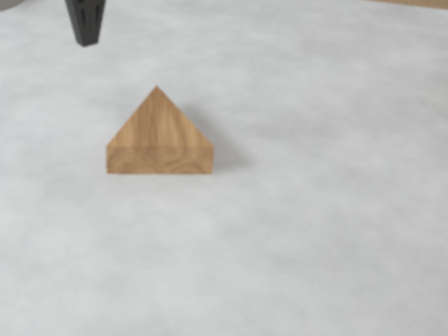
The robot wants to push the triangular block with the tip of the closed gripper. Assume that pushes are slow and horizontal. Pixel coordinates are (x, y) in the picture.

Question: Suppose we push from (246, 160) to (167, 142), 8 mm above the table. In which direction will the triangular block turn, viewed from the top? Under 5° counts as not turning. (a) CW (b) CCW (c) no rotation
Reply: a
